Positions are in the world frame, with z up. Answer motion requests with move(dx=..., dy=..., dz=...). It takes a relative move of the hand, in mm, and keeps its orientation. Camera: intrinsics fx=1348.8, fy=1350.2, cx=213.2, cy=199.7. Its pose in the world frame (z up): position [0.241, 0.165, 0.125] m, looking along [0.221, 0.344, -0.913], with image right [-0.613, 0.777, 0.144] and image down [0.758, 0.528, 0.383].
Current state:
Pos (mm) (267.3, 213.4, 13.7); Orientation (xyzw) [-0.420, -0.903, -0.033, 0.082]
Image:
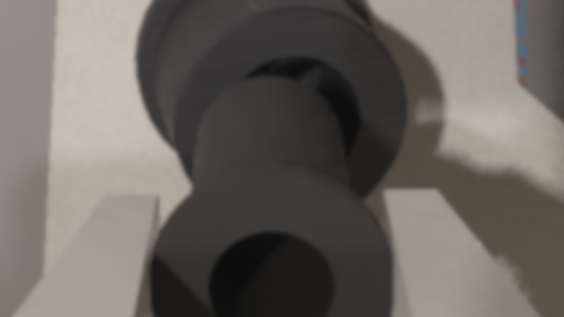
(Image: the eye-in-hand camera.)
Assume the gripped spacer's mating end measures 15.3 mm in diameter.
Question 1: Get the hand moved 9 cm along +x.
move(dx=90.0, dy=0.0, dz=0.0)

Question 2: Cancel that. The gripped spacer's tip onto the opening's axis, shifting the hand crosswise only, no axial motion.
move(dx=-2.0, dy=3.8, dz=0.0)
